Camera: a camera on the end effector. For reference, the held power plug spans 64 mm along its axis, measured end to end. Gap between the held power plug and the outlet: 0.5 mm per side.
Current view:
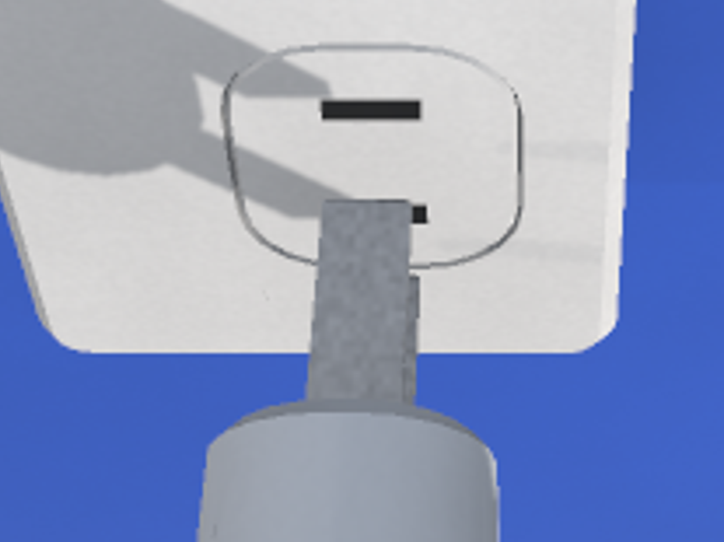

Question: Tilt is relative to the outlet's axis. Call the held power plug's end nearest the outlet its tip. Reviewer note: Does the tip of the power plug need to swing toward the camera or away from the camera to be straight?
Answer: The tip needs to swing 10° away from the camera.
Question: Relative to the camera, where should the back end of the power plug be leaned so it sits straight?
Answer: Toward the camera
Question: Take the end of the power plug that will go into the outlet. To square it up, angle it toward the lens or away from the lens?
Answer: Away from the lens
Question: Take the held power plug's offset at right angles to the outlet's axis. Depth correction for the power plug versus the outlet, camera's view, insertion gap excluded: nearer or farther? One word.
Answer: nearer
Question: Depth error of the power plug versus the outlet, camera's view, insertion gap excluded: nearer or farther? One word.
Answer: farther
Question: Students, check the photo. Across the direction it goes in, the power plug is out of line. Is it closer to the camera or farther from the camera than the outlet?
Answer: Farther
